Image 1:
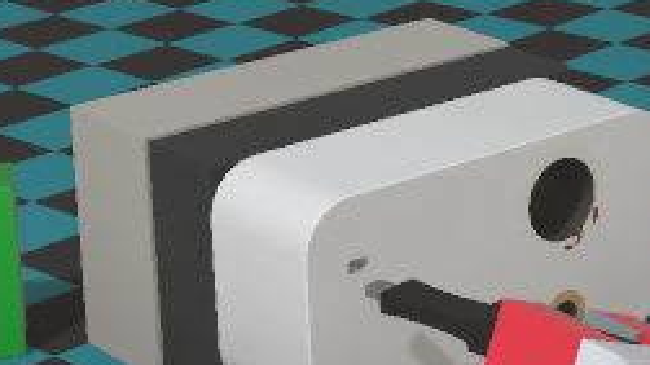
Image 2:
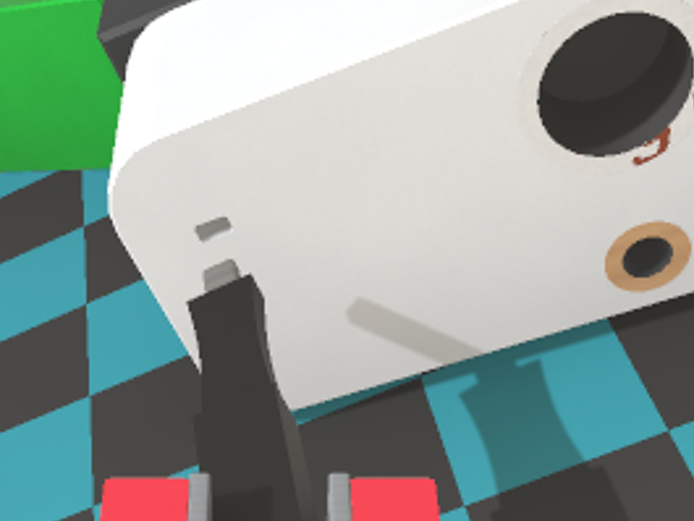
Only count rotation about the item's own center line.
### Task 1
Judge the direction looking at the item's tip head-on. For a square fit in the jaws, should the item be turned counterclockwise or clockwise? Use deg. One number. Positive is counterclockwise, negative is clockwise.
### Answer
23
